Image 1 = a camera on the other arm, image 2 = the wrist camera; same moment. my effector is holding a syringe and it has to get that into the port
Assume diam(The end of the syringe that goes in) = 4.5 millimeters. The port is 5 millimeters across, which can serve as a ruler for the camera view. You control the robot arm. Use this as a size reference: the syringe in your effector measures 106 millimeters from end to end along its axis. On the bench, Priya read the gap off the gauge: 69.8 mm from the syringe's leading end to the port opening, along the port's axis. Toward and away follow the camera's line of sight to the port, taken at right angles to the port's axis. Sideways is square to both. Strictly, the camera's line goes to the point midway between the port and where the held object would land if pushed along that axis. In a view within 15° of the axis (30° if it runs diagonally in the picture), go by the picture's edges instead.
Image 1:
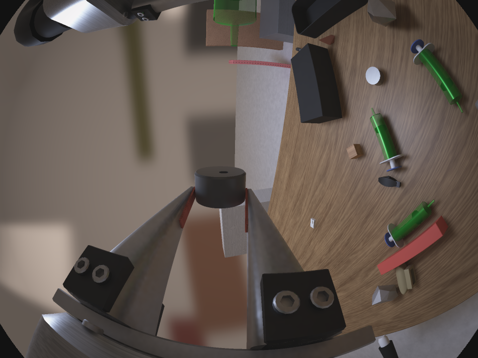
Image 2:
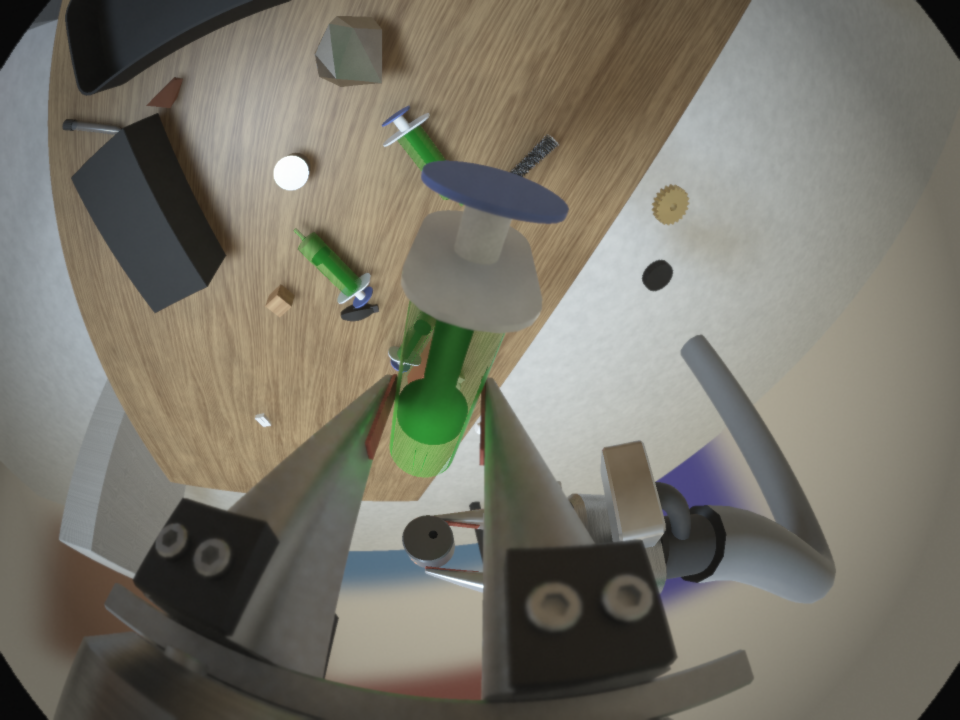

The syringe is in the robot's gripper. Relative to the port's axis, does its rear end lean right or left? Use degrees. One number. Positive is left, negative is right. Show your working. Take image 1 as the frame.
Tip at (234, 45)
20 mm back along its center line: (234, 14)
If it were straight, that would be at (235, 18)
The difference has a component of 0.9 px left
At about 1.83 px/mm, that's 0.9 / 1.83 = 0.5 mm
Its rear end leans asin(0.5 / 20) = 1° that way, so its tip points right
=> 1

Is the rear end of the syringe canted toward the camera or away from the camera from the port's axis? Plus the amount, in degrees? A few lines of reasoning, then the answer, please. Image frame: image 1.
If it were straight, the syringe would be seen about 118° from end-on
It's seen about 104° from end-on
Its rear end leans 118 - 104 = 14° toward the camera, so its tip points away from the camera
=> toward, 14°

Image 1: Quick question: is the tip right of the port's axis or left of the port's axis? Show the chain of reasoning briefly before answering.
Tip at (234, 45), port at (223, 172)
Gap along the axis ≈ 69.8 mm
Pushed straight in, it lands at (230, 172)
Its miss has a component of 6.5 px right
Scale that way ≈ 1.88 px/mm
Offset = 6.5 / 1.88 = 3.5 mm
=> right

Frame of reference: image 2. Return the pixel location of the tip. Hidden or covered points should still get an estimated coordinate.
(417, 469)

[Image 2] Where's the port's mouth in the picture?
(433, 534)

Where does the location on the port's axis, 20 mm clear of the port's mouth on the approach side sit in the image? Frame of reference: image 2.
(429, 522)

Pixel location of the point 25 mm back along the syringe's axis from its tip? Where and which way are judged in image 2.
(425, 434)

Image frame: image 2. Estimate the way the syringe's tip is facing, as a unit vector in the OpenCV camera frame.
[-0.26, 0.70, 0.67]

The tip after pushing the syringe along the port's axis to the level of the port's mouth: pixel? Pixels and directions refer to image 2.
(434, 528)

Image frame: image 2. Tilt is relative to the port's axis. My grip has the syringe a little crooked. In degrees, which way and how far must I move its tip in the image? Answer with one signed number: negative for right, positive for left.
-13°

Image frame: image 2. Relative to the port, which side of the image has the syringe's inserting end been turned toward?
Left

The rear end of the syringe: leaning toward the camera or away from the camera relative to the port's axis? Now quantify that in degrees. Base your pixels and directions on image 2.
toward, 5°

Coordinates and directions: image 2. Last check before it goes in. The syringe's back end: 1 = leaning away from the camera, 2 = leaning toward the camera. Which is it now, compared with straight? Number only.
2
